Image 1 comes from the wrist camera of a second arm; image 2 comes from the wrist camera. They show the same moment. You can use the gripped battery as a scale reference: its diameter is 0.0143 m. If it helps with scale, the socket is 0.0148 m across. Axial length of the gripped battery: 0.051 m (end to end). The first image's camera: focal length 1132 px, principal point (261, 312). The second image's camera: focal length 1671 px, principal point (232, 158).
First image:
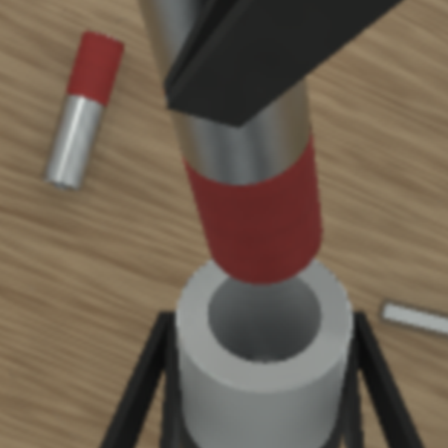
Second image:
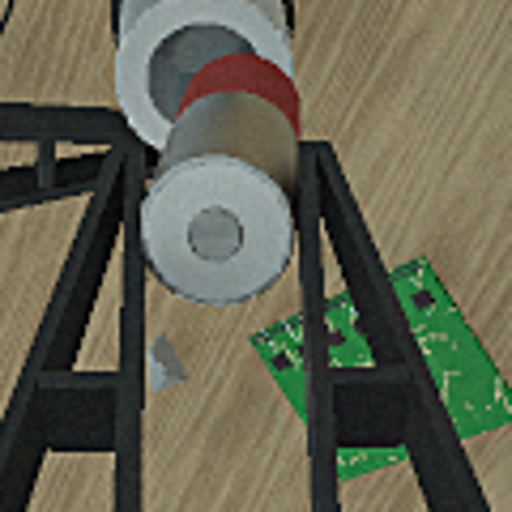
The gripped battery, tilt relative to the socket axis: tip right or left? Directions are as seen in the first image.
right
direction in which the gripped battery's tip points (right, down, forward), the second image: [0.05, -0.25, 0.97]

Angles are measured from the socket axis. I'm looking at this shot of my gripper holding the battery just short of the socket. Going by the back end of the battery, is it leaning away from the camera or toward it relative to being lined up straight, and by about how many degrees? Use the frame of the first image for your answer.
Toward the camera, 6°

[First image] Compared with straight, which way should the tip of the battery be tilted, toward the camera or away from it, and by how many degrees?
Toward the camera, 6°

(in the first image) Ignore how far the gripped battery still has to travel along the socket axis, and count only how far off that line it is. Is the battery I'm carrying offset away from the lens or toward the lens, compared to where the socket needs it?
It's offset away from the lens.

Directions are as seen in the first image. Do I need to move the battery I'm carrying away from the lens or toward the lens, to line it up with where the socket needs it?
I need to move it toward the lens.
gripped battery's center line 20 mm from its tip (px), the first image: (245, 137)
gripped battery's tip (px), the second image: (241, 111)
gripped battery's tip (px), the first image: (265, 235)
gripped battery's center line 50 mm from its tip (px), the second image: (216, 233)
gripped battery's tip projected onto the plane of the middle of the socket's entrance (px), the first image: (262, 286)
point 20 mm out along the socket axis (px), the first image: (269, 218)
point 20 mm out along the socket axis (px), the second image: (207, 137)
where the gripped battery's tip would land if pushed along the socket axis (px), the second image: (238, 79)
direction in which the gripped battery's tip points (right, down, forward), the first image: [0.10, 0.46, 0.88]
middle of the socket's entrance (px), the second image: (204, 78)
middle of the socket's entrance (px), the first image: (264, 314)

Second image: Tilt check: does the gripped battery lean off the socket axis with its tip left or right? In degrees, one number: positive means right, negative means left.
+4
